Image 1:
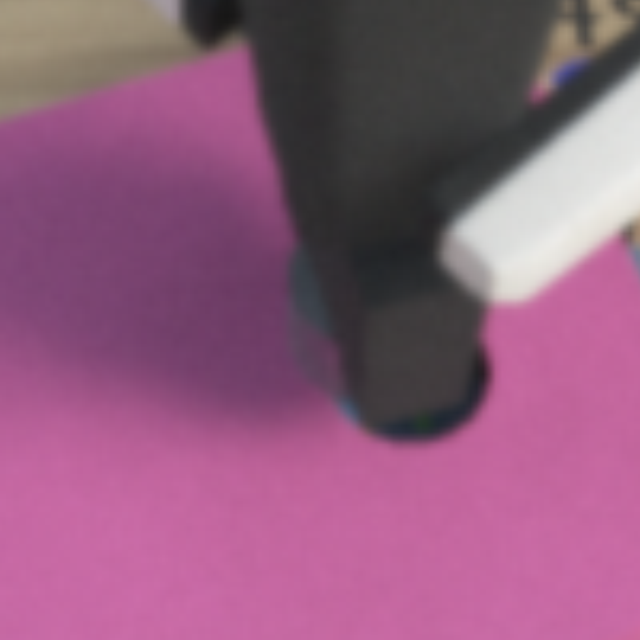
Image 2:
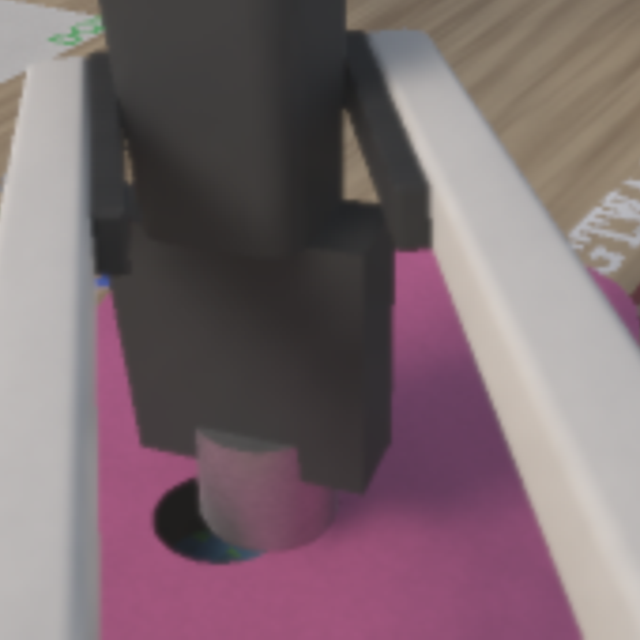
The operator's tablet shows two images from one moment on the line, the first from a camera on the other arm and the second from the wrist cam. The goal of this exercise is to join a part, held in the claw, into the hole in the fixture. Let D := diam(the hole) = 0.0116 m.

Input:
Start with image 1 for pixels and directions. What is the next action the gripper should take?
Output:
Move the part 3.1 mm right and 2.4 mm closer to the camera. Then guide it straight in.
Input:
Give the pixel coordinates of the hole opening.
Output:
(409, 369)
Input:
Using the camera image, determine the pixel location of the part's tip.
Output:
(367, 334)
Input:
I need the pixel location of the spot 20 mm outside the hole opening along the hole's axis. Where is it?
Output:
(422, 229)
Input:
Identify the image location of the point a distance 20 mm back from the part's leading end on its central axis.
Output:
(376, 191)
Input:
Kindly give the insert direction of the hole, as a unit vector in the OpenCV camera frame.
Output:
[-0.01, 0.51, 0.86]
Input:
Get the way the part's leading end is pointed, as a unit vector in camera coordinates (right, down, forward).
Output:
[-0.01, 0.51, 0.86]
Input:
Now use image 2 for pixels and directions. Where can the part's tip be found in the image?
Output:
(270, 508)
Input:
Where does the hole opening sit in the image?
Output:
(222, 515)
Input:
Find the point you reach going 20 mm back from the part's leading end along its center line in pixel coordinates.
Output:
(250, 280)
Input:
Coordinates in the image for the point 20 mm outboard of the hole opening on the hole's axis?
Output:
(201, 288)
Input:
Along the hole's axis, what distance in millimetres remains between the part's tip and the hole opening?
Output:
0.2 mm
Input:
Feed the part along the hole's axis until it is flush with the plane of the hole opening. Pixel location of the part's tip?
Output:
(270, 509)
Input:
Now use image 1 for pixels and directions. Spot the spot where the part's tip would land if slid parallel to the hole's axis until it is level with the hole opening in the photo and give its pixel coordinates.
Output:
(367, 335)
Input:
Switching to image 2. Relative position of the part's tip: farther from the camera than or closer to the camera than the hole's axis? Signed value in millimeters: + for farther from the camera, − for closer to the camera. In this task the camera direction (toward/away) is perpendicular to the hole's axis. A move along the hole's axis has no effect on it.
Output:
0.4
